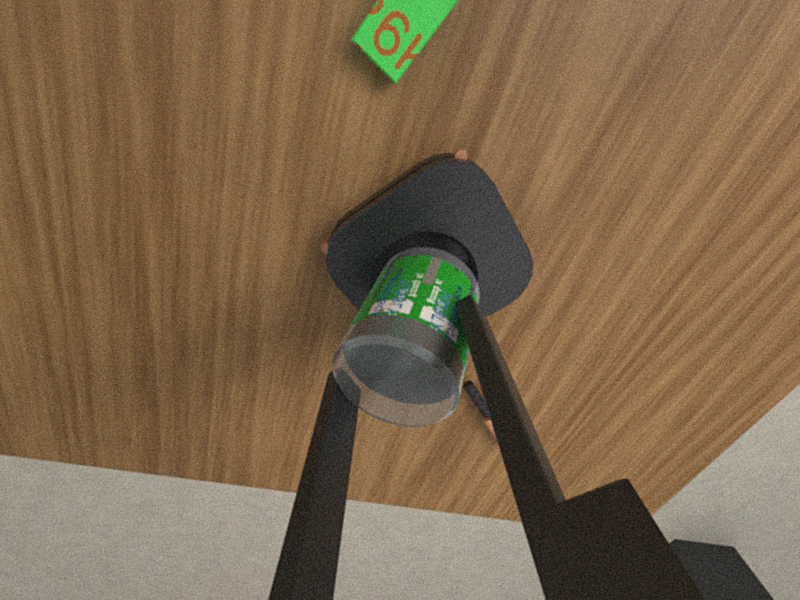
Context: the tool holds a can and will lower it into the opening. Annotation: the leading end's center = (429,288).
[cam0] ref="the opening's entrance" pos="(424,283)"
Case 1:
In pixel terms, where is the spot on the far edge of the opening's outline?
(434,322)
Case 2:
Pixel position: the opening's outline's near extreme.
(412,238)
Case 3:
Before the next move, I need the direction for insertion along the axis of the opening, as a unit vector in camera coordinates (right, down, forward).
[-0.06, -0.51, 0.86]
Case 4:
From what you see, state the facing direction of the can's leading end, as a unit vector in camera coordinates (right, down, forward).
[0.28, -0.60, 0.75]
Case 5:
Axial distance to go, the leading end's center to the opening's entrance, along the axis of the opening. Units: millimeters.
7.0 mm
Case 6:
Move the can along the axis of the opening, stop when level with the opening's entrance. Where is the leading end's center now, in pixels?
(427,281)
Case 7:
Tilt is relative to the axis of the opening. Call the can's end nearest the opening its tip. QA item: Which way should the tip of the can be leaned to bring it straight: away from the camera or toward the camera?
The tip should be leaned 2° away from the camera.
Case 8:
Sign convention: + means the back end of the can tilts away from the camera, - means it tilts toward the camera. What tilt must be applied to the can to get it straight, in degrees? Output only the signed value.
-2
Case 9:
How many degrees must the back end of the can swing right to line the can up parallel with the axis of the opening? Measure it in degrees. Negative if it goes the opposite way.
21
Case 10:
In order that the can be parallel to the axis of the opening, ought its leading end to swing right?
No
